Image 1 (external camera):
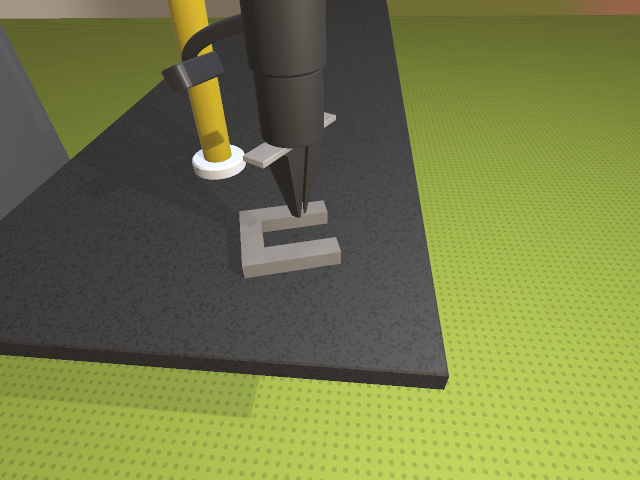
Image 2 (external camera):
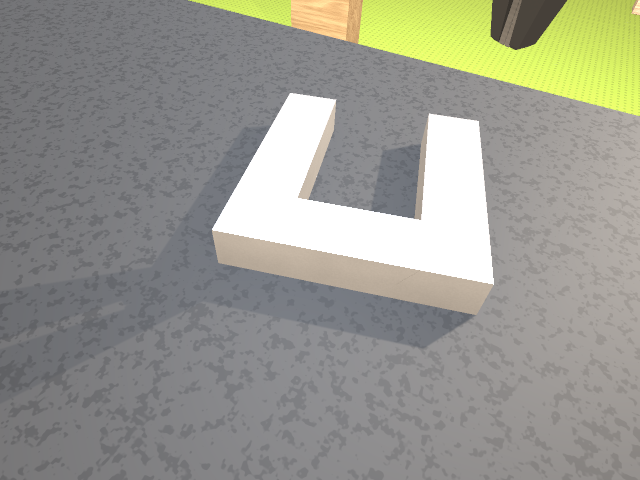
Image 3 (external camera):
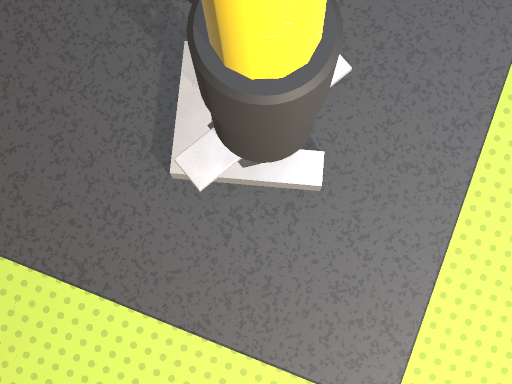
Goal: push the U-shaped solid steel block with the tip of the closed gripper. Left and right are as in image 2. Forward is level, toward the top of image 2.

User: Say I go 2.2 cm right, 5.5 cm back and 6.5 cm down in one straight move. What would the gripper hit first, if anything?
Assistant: Nothing
